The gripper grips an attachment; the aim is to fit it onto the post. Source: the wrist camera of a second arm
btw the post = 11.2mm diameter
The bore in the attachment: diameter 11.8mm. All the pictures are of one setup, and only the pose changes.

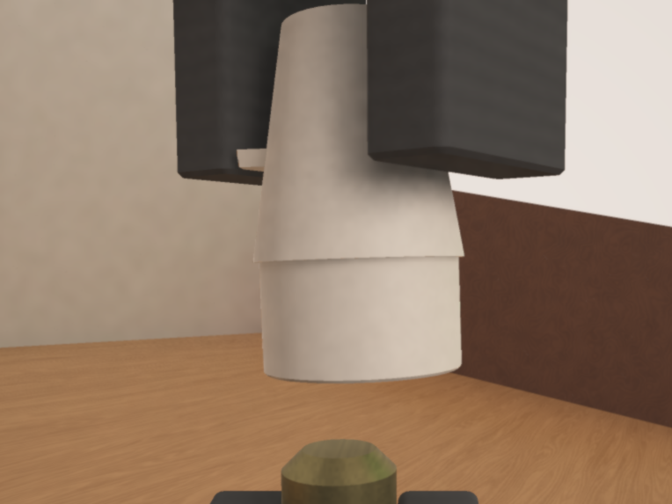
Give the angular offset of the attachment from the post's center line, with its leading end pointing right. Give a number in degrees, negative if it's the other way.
+2
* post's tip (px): (339, 448)
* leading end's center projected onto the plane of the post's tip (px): (363, 436)
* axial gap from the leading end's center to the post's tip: 0.7 cm

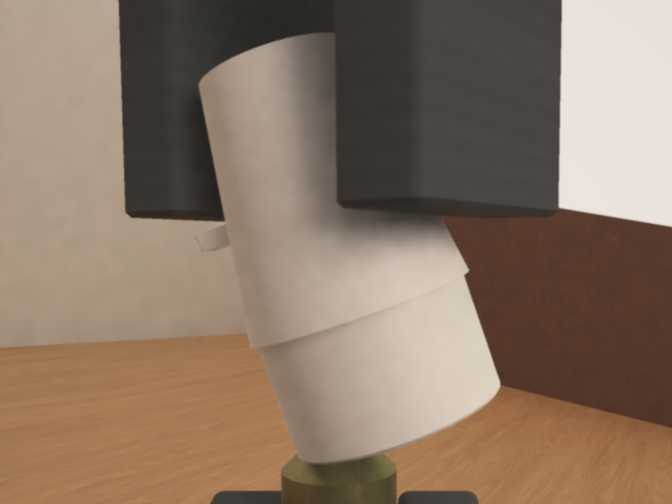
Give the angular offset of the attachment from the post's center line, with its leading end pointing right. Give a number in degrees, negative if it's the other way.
+19
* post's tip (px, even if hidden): (339, 448)
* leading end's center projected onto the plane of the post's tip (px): (399, 453)
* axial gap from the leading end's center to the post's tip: 0.3 cm

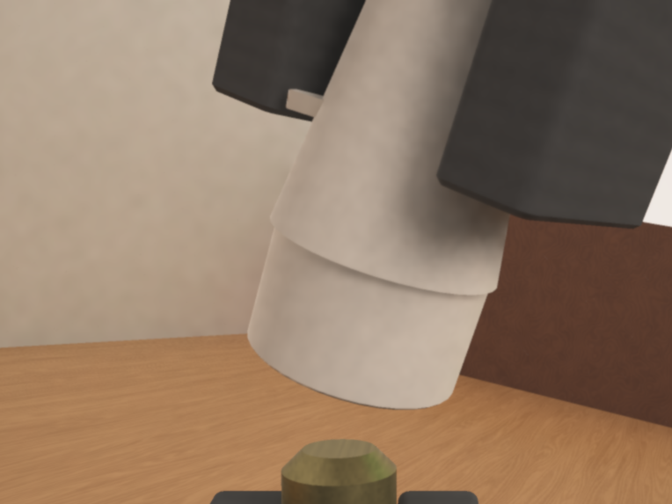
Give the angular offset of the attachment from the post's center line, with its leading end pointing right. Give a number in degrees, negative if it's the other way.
-16
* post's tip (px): (339, 448)
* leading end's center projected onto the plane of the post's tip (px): (352, 450)
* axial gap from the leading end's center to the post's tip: 0.9 cm

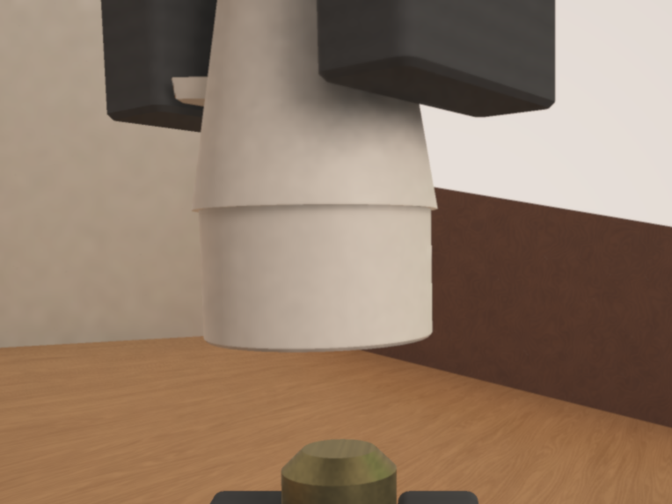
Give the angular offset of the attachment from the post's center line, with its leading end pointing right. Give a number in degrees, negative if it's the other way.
+1
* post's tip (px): (339, 448)
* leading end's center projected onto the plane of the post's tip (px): (321, 461)
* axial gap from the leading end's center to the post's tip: 1.1 cm
